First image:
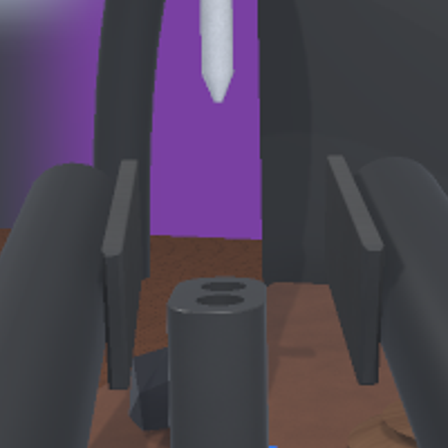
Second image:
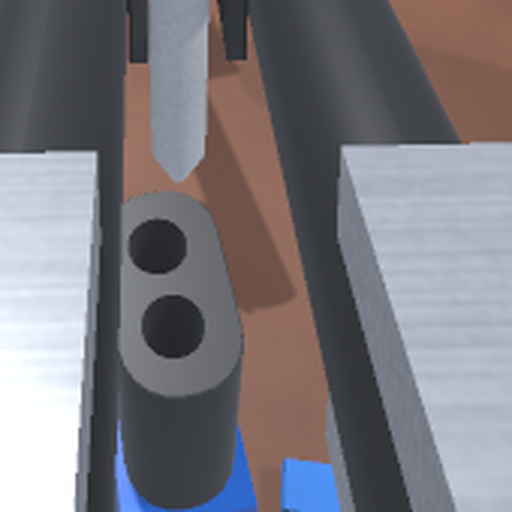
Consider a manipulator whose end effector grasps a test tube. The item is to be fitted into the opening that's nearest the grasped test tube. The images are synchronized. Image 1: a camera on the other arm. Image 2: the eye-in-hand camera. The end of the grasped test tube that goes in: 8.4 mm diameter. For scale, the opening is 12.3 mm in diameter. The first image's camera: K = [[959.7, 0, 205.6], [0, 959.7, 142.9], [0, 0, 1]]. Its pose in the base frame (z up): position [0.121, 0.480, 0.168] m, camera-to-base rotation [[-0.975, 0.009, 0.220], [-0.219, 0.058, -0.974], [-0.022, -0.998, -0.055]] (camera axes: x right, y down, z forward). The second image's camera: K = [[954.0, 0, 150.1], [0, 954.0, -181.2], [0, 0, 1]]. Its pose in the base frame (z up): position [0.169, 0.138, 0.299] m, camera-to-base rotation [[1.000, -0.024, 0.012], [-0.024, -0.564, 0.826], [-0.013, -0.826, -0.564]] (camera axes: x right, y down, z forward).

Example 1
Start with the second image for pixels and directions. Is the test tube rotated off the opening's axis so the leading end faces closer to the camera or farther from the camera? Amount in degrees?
0°

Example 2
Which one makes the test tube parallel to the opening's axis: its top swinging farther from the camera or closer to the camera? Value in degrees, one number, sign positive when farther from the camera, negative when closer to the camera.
0

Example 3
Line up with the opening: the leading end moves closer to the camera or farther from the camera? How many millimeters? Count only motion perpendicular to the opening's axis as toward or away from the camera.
Farther, 2 mm
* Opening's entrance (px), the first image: (223, 286)
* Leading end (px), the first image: (218, 101)
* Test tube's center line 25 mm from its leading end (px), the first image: (216, 6)
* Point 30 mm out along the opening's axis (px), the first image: (221, 173)
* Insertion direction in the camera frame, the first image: [0.02, 1.00, 0.05]
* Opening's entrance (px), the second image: (173, 325)
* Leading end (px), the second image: (178, 176)
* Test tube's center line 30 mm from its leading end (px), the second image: (178, 47)
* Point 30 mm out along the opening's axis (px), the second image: (173, 235)
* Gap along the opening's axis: 49 mm
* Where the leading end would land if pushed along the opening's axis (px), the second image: (177, 334)
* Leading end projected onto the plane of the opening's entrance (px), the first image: (222, 284)
